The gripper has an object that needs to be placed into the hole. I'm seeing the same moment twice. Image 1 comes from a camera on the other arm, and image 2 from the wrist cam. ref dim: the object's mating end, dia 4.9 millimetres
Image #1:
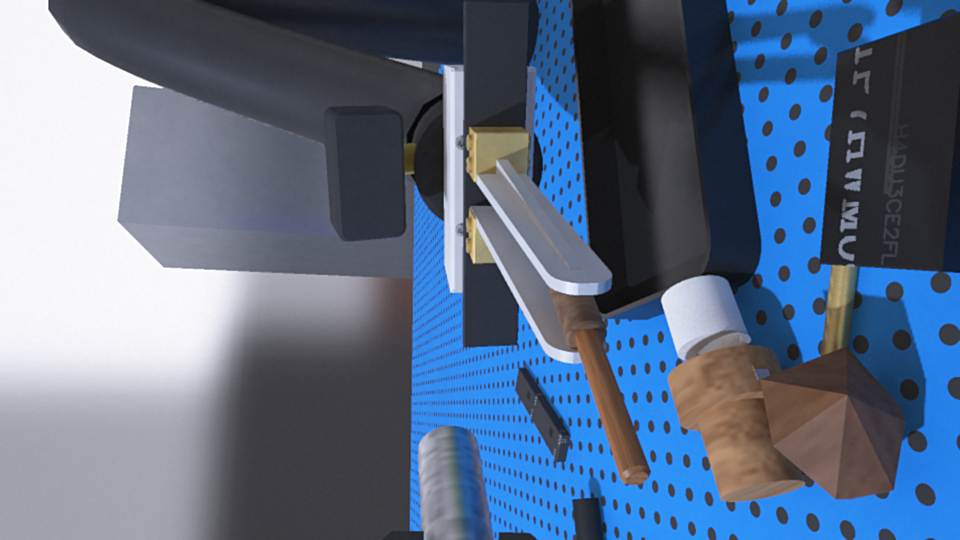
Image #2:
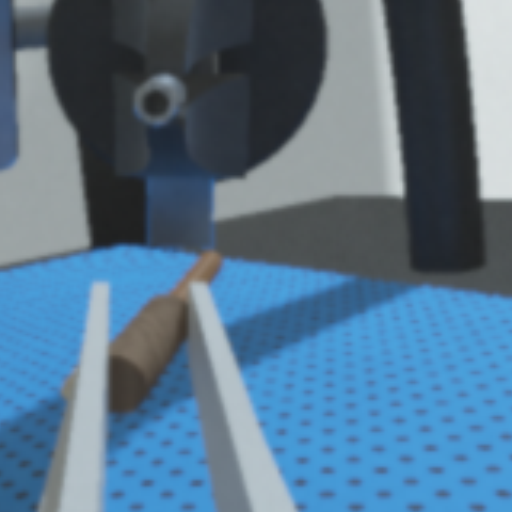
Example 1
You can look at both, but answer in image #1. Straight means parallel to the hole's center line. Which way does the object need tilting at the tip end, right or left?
Right
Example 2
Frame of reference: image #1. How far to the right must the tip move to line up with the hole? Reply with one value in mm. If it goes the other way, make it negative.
-25.4
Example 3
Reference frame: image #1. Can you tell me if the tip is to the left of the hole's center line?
no
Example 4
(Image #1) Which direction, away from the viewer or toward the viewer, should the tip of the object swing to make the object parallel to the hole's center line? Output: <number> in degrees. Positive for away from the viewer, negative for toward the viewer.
-10
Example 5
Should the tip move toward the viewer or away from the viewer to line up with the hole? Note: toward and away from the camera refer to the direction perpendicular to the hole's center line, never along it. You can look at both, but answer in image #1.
toward
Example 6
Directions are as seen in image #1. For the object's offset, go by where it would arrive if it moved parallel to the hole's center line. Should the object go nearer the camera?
Yes
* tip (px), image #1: (637, 478)
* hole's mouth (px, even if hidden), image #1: (448, 447)
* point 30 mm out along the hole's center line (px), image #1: (436, 330)
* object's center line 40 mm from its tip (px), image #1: (577, 310)
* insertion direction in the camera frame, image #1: [0.12, 0.46, -0.88]
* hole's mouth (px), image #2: (155, 103)
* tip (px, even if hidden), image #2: (211, 262)
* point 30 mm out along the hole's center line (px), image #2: (136, 123)
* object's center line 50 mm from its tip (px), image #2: (134, 361)
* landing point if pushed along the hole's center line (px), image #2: (211, 258)
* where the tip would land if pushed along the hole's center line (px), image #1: (642, 491)
